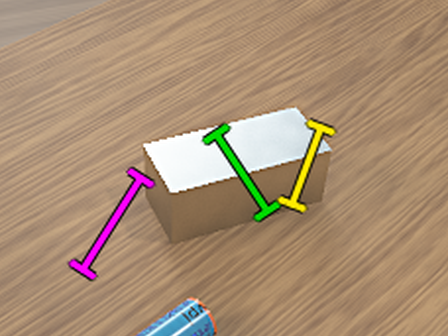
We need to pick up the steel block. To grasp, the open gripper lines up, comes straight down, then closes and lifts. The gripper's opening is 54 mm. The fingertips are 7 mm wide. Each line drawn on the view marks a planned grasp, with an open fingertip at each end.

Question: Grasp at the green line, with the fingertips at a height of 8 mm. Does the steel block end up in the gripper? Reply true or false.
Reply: true
